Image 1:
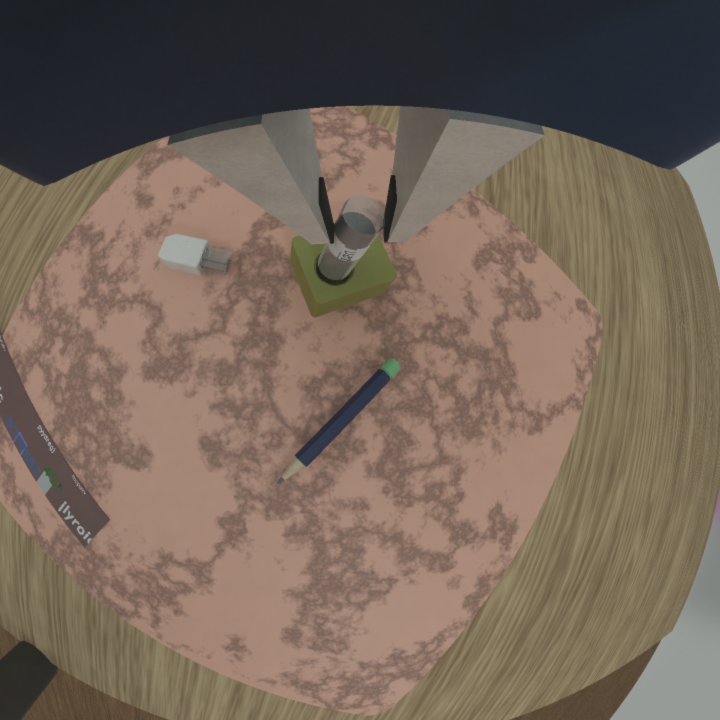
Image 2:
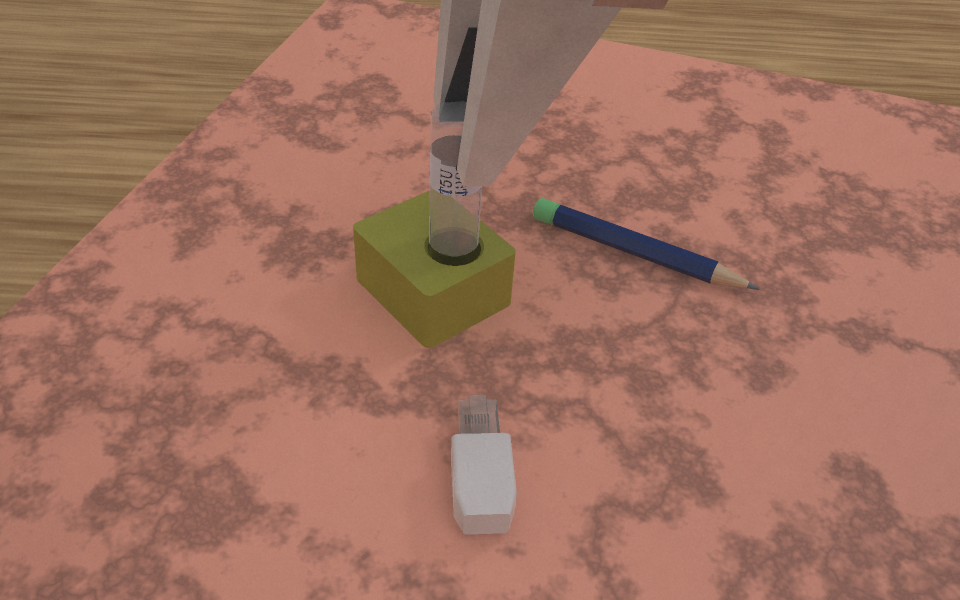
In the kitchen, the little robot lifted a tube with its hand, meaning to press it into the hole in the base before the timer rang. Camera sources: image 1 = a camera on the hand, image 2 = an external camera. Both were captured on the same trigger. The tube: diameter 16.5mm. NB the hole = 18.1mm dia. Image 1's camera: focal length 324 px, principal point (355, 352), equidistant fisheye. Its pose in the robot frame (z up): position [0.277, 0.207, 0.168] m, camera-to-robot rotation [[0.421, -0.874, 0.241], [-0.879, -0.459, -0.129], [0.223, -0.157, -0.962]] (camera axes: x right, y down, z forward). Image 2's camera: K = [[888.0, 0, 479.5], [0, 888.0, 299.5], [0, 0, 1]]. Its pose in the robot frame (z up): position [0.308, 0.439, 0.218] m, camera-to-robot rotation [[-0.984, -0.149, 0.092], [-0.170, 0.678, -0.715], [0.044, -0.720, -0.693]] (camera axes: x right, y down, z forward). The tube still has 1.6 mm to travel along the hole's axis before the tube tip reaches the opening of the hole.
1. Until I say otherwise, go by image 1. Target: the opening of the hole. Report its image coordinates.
(334, 267)

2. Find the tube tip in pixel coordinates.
(334, 265)

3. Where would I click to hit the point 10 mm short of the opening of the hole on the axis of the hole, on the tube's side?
(337, 258)

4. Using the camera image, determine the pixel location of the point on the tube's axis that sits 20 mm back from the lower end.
(344, 247)

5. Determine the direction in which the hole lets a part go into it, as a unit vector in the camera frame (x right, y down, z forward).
[-0.22, 0.16, 0.96]

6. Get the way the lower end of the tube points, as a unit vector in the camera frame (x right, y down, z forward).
[-0.28, 0.13, 0.95]

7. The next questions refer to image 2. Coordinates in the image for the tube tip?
(453, 242)

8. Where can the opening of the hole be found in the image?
(454, 245)

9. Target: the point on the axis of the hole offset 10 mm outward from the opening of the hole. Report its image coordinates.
(455, 222)

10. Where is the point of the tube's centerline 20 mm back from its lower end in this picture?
(455, 192)

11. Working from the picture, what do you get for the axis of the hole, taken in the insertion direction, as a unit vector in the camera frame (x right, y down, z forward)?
[-0.04, 0.72, 0.69]

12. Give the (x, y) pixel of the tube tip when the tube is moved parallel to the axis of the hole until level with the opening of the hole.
(453, 246)

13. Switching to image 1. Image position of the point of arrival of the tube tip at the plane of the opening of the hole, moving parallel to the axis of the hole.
(333, 266)

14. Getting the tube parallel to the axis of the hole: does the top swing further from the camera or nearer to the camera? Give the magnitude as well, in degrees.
0 deg

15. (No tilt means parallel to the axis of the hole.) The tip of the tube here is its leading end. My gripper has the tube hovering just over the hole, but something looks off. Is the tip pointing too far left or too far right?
Too far left.

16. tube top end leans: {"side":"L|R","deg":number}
{"side":"R","deg":4}
